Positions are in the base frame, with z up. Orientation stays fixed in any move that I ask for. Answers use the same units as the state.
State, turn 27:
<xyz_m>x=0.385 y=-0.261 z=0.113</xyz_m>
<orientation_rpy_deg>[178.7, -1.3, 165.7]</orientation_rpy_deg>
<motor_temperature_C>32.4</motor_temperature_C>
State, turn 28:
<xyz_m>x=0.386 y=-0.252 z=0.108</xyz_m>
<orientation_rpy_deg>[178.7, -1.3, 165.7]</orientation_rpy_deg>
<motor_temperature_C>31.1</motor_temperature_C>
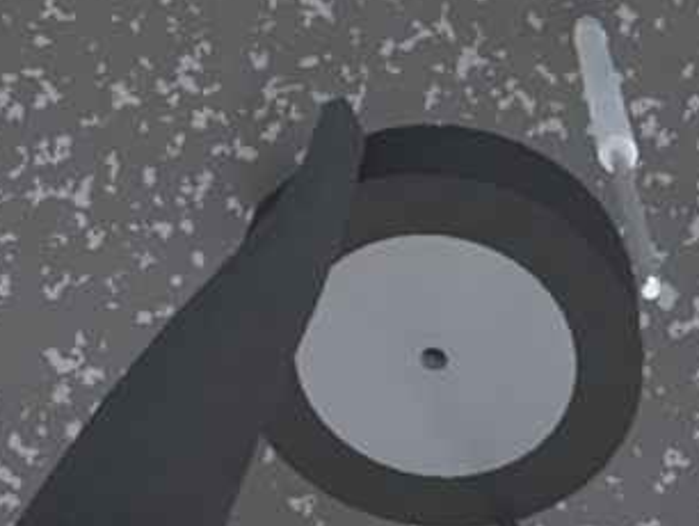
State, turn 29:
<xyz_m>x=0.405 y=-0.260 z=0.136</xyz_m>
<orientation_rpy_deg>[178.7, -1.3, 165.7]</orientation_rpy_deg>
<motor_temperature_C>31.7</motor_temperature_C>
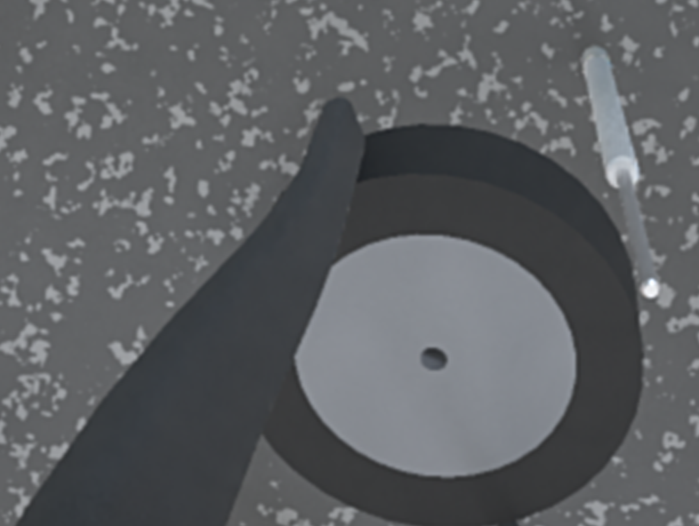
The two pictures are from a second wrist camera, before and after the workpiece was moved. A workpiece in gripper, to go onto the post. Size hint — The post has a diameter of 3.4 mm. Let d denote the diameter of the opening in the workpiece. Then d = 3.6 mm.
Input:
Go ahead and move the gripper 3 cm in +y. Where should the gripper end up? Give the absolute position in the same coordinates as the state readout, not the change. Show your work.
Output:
Now at x=0.405 y=-0.260 z=0.136
Move by x=0.000 y=0.030 z=0.000
x: 0.405 + 0.000 = 0.405
y: -0.260 + 0.030 = -0.230
z: 0.136 + 0.000 = 0.136
=> x=0.405 y=-0.230 z=0.136
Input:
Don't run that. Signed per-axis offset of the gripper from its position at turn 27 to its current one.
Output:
x=0.020 y=0.001 z=0.023
